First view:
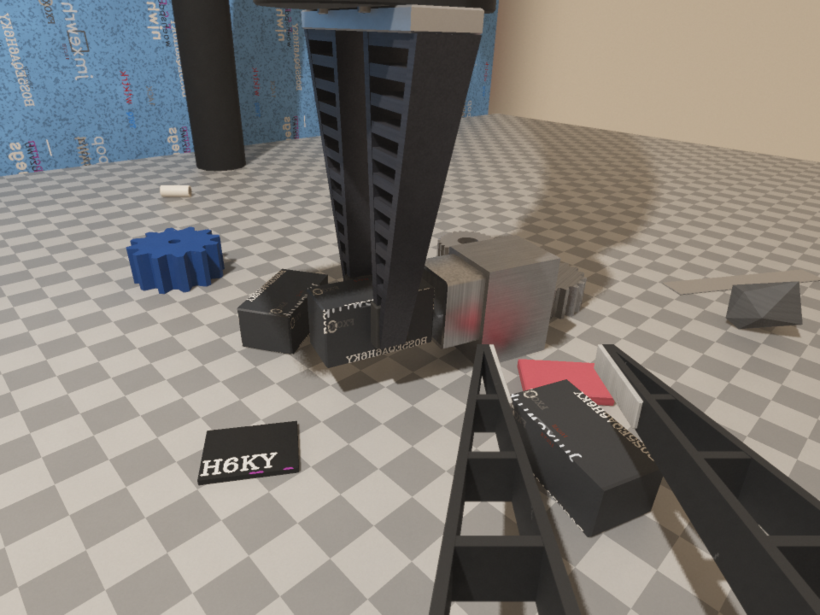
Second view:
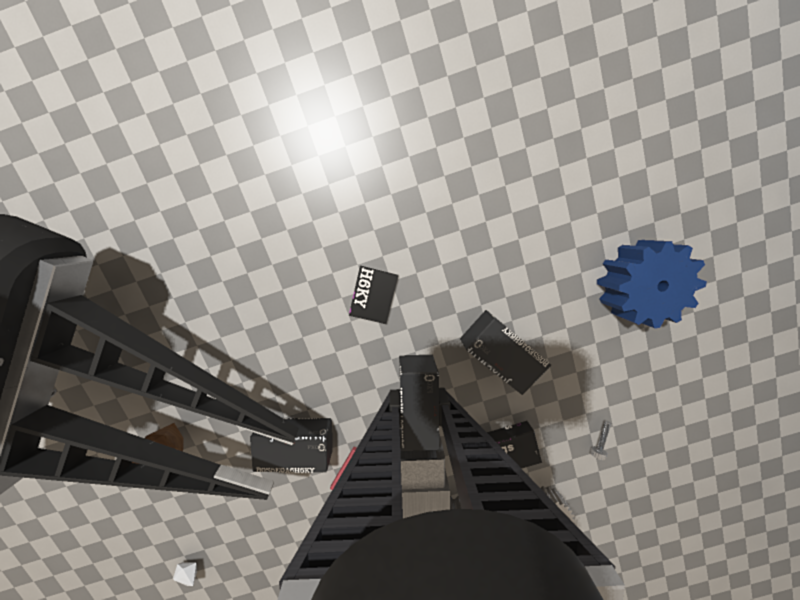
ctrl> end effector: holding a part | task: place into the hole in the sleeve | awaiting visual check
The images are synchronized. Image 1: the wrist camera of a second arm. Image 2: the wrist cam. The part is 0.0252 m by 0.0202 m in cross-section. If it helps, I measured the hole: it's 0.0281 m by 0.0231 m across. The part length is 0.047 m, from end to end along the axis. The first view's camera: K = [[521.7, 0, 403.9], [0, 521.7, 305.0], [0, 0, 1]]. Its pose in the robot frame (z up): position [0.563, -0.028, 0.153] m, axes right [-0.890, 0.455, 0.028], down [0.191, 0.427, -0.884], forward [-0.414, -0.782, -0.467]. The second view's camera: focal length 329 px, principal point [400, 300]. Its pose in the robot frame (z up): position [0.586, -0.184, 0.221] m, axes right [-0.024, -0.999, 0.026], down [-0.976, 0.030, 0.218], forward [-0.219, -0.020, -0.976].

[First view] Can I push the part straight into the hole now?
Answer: Yes. It's lined up and straight, so slide it straight in.
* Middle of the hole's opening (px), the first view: [429, 304]
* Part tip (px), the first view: [422, 304]
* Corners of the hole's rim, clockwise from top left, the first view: [417, 263], [445, 285], [441, 345], [415, 320]
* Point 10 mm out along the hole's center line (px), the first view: [408, 308]
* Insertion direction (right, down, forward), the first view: [0.89, -0.19, 0.41]
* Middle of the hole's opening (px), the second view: [419, 441]
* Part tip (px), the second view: [418, 437]
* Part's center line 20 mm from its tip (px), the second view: [418, 406]
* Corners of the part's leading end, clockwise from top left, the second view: [402, 425], [432, 424], [437, 449], [403, 451]
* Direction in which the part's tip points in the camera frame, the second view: [0.03, 0.98, 0.22]
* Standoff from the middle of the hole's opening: 3.6 mm
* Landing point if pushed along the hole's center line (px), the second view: [418, 442]
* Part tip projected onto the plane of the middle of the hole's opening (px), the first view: [429, 303]
